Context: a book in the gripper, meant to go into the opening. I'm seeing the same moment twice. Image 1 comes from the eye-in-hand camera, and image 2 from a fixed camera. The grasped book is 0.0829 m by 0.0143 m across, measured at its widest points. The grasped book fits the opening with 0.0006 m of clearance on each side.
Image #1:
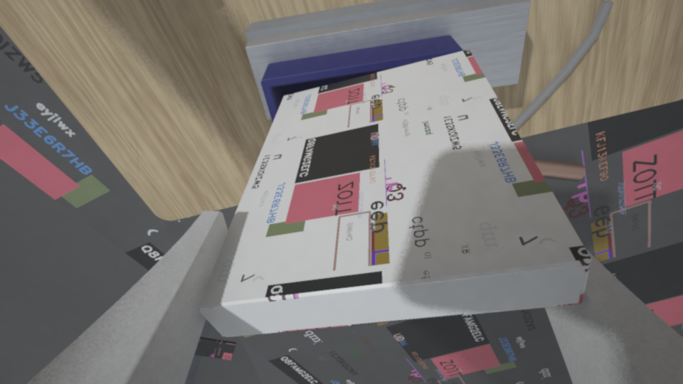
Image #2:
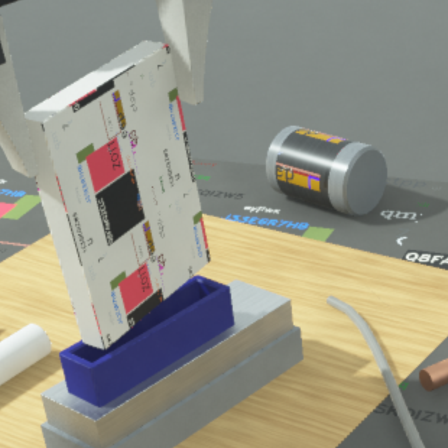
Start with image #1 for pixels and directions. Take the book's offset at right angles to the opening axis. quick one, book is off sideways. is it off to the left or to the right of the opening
to the right
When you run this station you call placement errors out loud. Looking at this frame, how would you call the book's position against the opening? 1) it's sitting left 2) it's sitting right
2
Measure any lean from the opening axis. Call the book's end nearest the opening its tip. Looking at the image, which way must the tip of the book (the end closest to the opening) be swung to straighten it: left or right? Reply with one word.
left
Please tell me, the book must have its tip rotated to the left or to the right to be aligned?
To the left.
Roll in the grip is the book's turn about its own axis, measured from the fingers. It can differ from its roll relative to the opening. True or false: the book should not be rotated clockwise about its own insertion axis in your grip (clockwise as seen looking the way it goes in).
False
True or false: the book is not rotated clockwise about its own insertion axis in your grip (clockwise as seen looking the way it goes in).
True
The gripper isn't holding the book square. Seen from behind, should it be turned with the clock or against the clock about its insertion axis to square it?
It should be turned with the clock.
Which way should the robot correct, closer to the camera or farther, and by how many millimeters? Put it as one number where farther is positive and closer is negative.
+2.6 mm
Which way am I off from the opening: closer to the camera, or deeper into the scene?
Closer to the camera.
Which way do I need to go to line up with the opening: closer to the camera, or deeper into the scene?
Deeper into the scene.
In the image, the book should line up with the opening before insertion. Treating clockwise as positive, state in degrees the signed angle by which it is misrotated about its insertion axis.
-8°
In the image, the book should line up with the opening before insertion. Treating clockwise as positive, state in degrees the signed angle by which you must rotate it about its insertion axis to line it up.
+8°
